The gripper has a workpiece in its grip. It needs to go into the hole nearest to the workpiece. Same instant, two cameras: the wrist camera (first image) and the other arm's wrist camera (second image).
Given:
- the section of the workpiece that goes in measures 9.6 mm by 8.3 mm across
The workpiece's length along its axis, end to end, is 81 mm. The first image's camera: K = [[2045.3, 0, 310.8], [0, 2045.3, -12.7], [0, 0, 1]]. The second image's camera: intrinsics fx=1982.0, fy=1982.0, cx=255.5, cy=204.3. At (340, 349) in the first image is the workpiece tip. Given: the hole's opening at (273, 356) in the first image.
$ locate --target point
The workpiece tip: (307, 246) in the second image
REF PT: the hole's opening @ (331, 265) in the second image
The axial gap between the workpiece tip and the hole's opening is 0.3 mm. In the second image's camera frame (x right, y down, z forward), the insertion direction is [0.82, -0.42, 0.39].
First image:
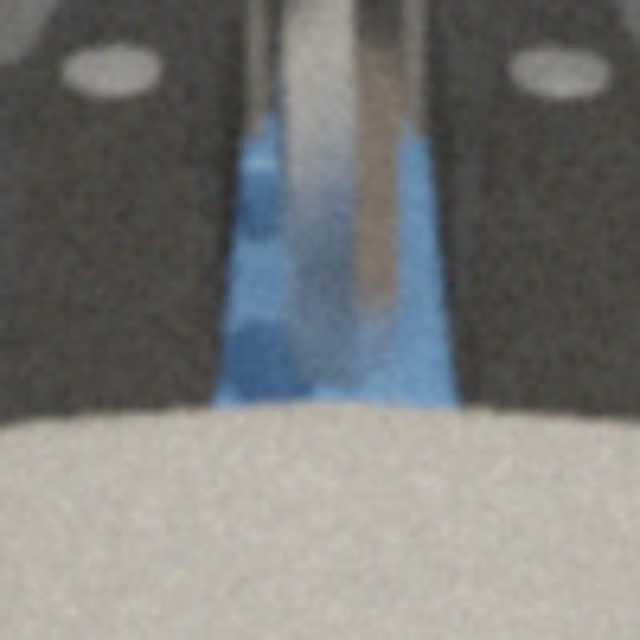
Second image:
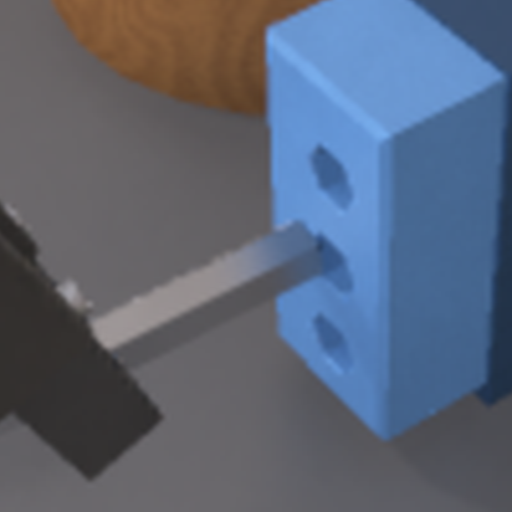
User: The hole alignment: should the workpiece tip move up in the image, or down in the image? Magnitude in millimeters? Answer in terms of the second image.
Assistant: down, 4.0 mm
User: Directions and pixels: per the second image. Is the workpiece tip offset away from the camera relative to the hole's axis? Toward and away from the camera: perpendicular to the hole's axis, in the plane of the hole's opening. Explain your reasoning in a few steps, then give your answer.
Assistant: The second image: leading end at (307, 246), hole at (331, 265)
The first image: leading end at (340, 349), hole at (273, 356)
Let g be the gap along the axis, d the offset away from the second image's camera, and s the offset downward in the second image
s ≈ -4.0 mm
In the second image it looks 1.7 mm out along the axis: 0.91 g + 0.41 d = 1.7
In the first image it looks 5.4 mm across the axis (right is positive): 0.69 d - 0.72 s = 5.4
Solving: g = 0.2 mm, d = 3.7 mm
=> yes
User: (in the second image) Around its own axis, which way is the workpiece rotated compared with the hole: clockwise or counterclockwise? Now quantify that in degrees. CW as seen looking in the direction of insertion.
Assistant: clockwise, 16 deg
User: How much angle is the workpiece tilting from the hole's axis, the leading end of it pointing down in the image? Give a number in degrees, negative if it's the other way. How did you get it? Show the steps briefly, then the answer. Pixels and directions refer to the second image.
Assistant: Leading end at (307, 246)
30 mm back along its center line: (126, 336)
If it were straight, that would be at (130, 340)
The difference has a component of 5.1 px up in the image
At about 7.3 px/mm, that's 5.1 / 7.3 = 0.7 mm
Its tail end leans asin(0.7 / 30) = 1° that way, so its leading end points down in the image
=> 1
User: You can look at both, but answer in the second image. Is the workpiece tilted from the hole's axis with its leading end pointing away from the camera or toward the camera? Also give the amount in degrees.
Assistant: toward, 1 deg
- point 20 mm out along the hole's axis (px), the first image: (258, 190)
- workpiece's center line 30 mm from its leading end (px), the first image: (337, 88)
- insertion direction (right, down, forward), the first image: [0.05, 0.74, 0.67]
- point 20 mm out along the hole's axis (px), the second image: (214, 329)
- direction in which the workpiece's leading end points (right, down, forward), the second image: [0.84, -0.40, 0.37]
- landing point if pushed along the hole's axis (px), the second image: (309, 245)
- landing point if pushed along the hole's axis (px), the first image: (340, 351)
